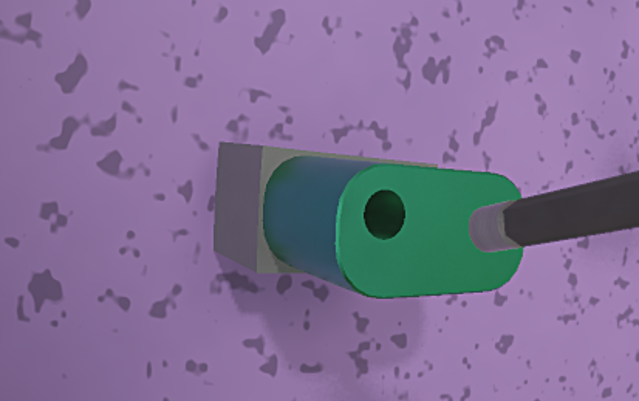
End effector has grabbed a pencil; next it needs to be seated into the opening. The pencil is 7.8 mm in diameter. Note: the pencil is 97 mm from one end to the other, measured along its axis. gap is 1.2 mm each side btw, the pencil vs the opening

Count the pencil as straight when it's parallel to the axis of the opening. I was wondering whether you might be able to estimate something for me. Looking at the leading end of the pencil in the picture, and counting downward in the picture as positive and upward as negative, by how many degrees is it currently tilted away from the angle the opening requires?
+13°

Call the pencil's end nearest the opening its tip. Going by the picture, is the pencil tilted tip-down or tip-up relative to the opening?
tip-down

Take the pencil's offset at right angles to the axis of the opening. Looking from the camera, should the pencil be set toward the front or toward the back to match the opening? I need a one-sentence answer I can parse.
It should be set toward the front.

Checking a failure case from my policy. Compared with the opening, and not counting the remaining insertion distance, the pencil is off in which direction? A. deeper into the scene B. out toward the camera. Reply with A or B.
A

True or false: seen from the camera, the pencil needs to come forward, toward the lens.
True
